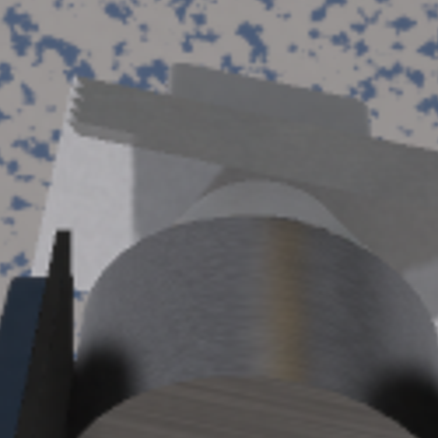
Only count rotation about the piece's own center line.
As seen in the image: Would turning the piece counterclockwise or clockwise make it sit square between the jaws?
Counterclockwise
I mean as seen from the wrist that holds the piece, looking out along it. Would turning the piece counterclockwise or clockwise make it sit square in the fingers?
Counterclockwise
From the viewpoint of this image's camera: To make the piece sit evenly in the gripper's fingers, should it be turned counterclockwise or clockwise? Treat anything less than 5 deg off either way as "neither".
Counterclockwise
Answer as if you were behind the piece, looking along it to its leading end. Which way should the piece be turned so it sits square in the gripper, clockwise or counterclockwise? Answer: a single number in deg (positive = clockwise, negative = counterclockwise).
-12
